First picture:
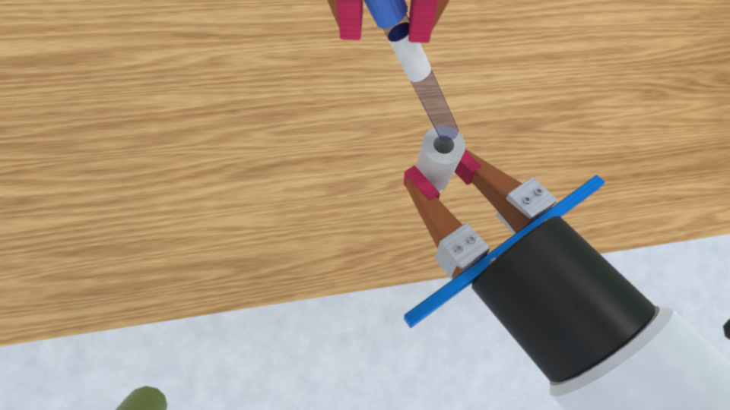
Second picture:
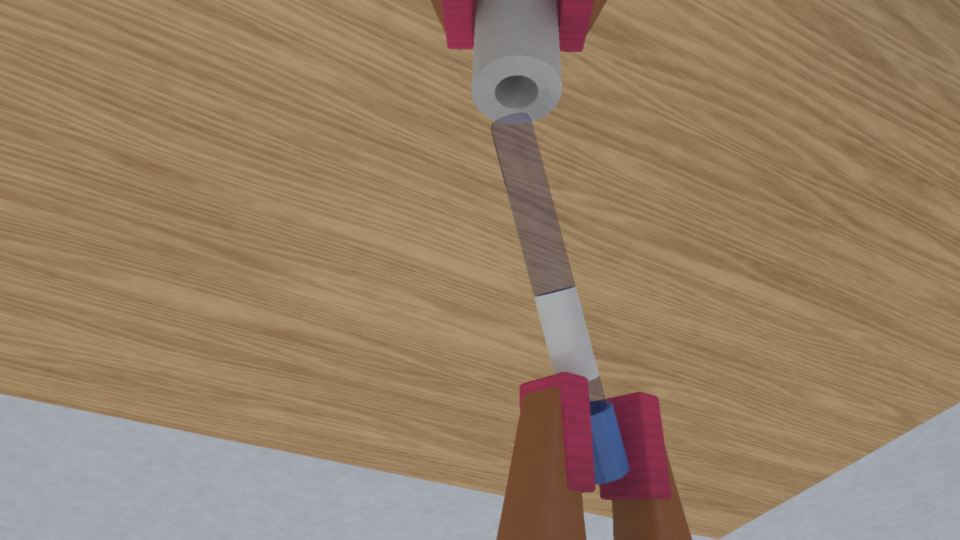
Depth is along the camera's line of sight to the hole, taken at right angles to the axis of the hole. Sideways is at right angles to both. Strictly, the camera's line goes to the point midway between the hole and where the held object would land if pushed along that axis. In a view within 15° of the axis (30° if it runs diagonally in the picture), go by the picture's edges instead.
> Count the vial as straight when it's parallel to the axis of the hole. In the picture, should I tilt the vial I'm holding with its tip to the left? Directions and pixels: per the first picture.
Yes

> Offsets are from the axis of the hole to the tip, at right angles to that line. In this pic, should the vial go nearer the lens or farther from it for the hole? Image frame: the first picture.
Nearer

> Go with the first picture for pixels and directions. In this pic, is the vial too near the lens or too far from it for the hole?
Too far

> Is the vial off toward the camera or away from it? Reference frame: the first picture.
away
